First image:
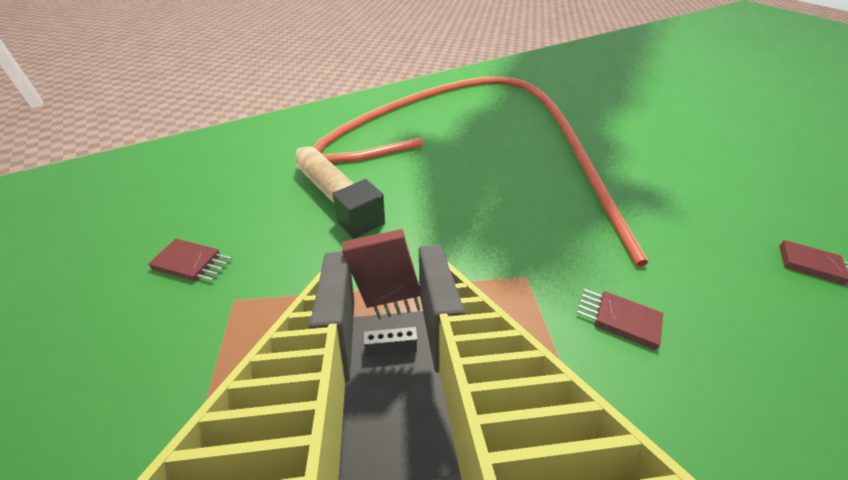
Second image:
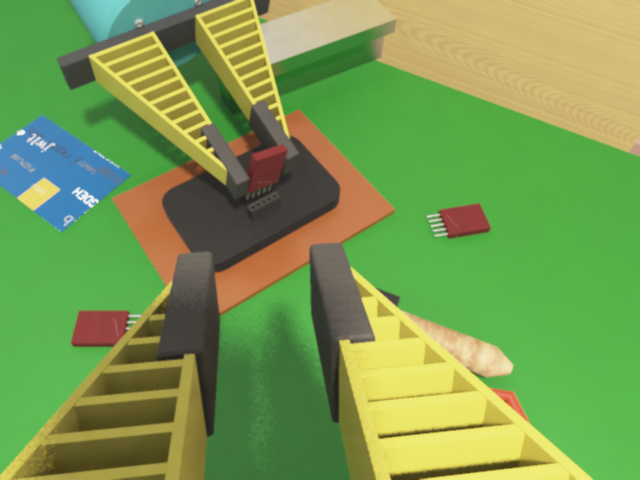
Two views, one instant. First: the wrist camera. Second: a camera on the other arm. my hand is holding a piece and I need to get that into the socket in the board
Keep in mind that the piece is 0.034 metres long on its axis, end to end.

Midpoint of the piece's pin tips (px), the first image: (399, 313)
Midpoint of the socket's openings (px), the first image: (390, 335)
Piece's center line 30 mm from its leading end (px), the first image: (376, 249)
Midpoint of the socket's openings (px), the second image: (263, 201)
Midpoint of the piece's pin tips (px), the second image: (258, 194)
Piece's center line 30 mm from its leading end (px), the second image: (268, 157)
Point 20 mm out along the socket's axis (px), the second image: (261, 178)
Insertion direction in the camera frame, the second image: [-0.02, 0.55, 0.83]
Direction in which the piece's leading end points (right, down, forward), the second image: [-0.26, 0.55, 0.79]
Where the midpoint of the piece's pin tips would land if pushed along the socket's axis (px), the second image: (259, 206)
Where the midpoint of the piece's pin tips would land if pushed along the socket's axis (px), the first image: (400, 330)
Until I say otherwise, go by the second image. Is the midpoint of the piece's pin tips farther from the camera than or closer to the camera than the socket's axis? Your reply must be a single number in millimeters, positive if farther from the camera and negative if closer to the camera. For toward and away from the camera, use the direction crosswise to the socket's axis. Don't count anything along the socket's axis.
-3.1
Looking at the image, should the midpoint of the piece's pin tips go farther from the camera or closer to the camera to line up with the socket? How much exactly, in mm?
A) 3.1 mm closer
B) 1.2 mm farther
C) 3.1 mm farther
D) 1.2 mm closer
C
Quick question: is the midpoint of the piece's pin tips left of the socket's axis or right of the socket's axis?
Left
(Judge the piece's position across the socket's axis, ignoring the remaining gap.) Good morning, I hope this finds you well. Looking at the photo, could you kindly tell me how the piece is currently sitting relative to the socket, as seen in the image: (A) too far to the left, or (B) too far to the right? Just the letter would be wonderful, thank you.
A
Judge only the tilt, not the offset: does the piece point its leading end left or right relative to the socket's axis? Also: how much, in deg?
Left, 14°
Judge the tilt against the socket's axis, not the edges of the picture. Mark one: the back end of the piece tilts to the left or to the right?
right
